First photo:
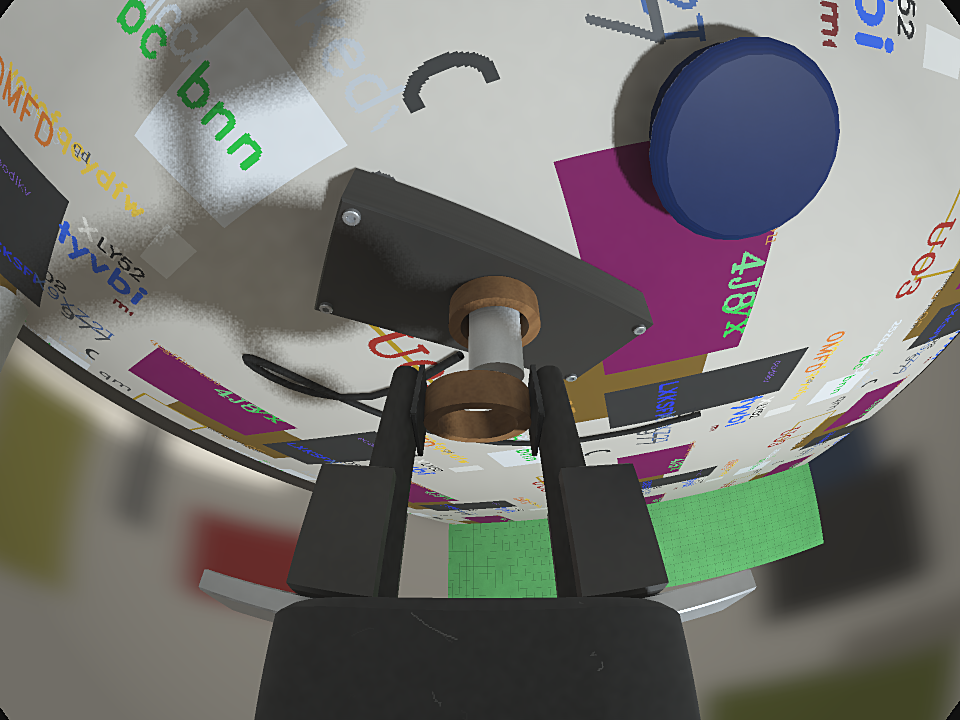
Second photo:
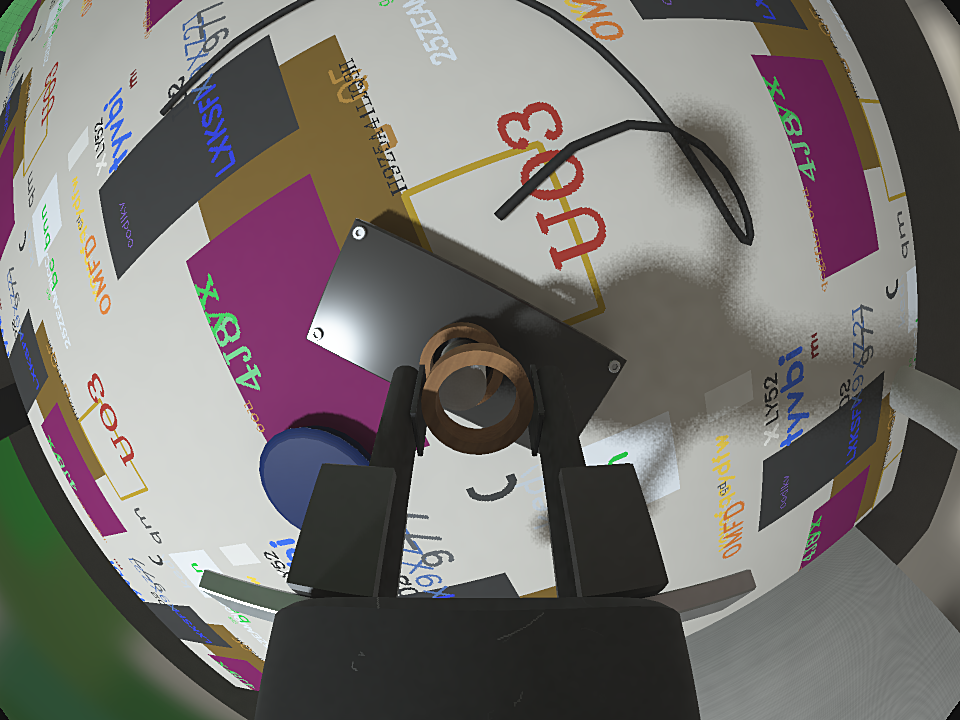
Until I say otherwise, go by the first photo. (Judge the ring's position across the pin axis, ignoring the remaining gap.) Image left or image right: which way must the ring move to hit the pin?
Image right
